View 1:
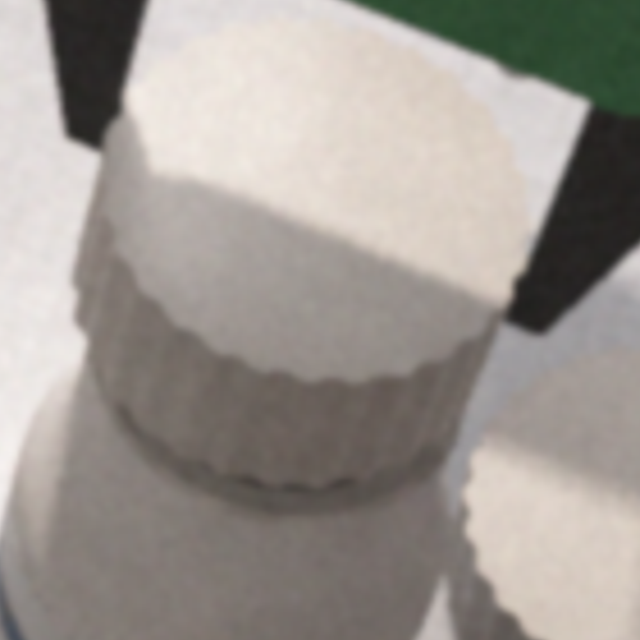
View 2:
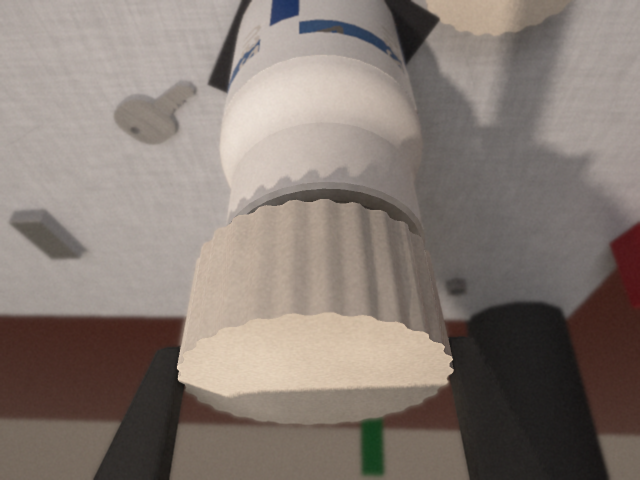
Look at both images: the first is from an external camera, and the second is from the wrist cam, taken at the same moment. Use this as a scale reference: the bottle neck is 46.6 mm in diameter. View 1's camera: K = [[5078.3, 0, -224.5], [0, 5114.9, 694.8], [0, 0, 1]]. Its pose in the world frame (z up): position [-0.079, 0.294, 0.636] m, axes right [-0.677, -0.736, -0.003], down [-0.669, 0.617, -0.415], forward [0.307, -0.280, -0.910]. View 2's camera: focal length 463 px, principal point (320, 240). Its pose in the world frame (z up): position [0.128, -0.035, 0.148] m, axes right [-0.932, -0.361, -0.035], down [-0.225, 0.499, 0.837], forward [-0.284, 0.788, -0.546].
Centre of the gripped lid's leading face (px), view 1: (280, 305)
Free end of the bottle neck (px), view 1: (282, 355)
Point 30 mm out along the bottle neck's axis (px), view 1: (328, 217)
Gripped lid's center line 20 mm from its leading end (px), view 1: (311, 211)
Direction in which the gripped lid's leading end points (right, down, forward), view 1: [-0.10, 0.48, 0.87]
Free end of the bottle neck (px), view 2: (324, 257)
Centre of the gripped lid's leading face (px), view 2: (314, 280)
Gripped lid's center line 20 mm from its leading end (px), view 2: (315, 366)
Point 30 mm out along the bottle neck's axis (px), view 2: (328, 383)
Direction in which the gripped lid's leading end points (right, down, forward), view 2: [-0.02, -0.77, 0.63]
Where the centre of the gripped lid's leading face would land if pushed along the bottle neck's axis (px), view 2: (313, 253)
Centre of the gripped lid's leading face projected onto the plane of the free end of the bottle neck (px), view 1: (269, 337)

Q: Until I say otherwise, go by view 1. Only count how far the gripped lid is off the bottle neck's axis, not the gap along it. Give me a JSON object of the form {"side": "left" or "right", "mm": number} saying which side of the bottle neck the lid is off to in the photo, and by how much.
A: {"side": "left", "mm": 2.2}

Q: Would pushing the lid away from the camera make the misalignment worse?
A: Yes

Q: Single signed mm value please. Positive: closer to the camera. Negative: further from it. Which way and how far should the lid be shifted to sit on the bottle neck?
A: 1.8
